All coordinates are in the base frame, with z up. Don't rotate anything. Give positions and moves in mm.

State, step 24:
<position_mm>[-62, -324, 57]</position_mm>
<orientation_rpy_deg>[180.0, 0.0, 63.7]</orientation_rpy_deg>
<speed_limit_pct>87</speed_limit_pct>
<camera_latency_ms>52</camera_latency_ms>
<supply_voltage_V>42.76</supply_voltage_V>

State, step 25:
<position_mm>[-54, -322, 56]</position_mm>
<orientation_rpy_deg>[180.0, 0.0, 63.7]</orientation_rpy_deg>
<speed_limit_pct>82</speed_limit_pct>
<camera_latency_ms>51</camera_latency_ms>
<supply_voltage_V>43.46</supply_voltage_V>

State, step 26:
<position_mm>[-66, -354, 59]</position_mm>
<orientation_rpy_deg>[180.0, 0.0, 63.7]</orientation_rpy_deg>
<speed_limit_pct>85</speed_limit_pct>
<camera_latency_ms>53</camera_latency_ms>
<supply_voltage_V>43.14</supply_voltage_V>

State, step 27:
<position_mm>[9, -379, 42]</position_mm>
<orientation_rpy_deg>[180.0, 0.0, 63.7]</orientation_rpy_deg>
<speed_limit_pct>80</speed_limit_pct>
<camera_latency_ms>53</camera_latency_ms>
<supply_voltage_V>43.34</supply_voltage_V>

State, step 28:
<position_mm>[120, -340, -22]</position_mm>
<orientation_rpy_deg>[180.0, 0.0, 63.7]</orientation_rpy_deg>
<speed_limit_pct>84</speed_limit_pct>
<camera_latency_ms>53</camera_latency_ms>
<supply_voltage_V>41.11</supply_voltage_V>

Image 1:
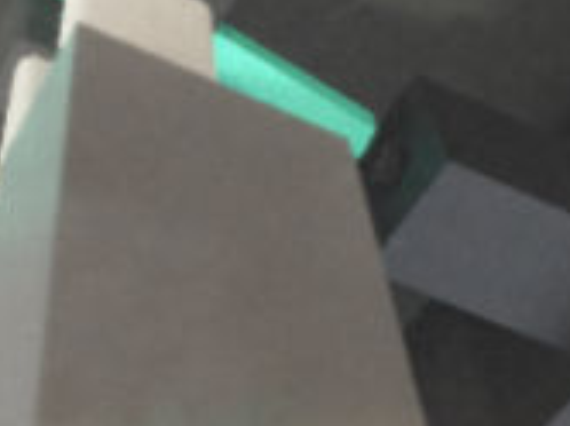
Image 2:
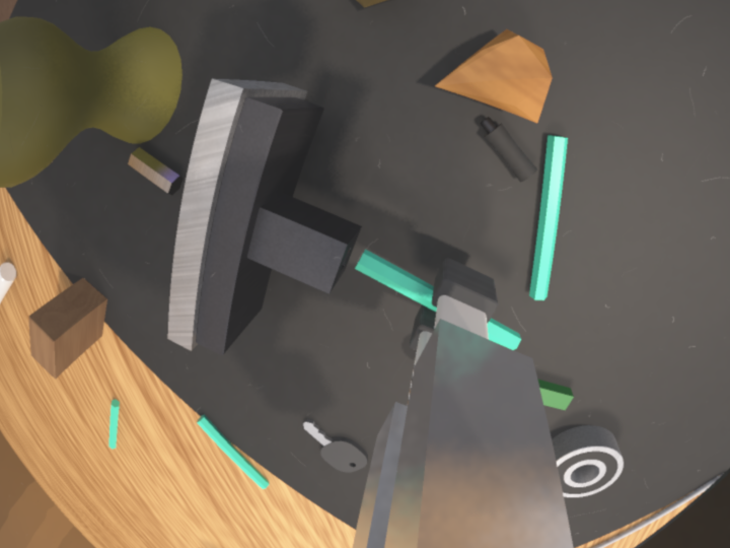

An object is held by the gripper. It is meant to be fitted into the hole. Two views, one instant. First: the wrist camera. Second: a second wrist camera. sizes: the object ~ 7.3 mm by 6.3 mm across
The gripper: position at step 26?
[-66, -354, 59]
